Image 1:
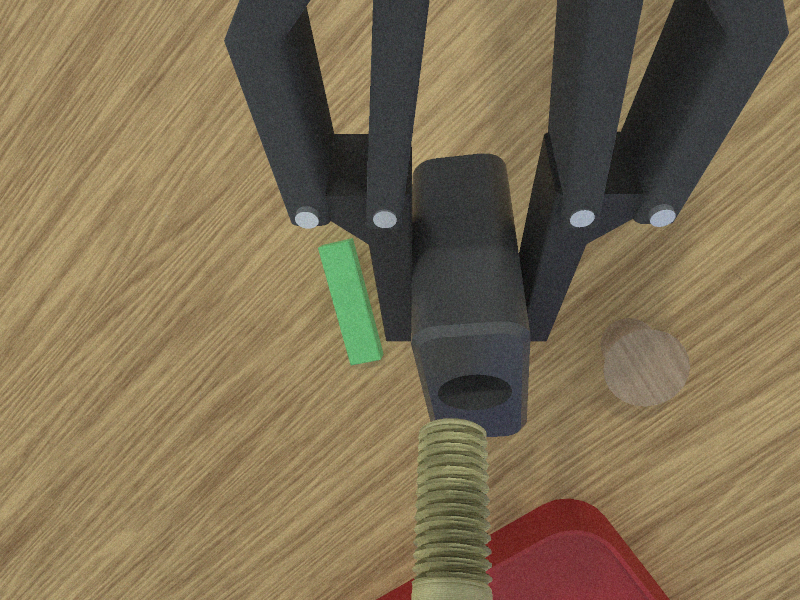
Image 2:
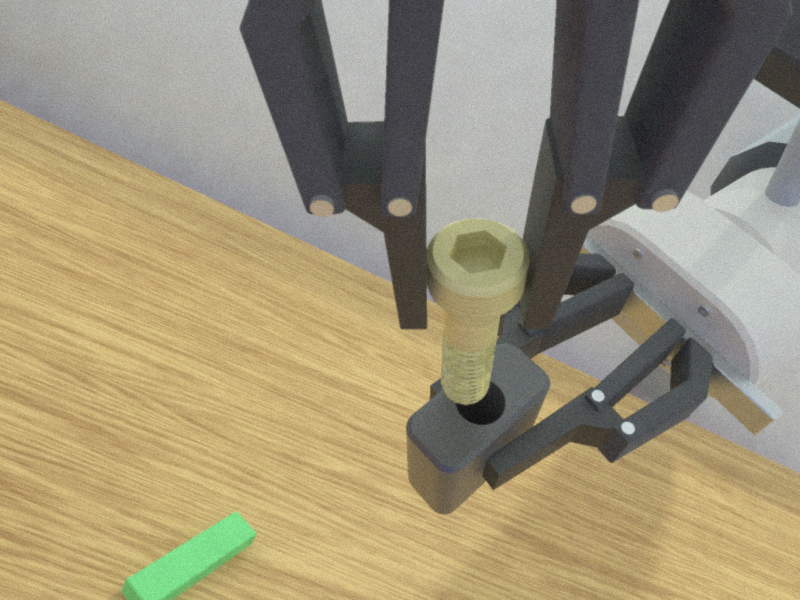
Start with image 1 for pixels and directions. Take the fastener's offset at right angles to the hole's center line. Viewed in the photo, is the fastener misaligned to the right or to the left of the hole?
Left

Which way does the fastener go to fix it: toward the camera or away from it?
Toward the camera, 2.9 mm.

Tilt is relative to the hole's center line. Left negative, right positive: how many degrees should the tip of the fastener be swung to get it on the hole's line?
-2°

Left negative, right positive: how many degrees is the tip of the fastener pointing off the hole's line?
2°
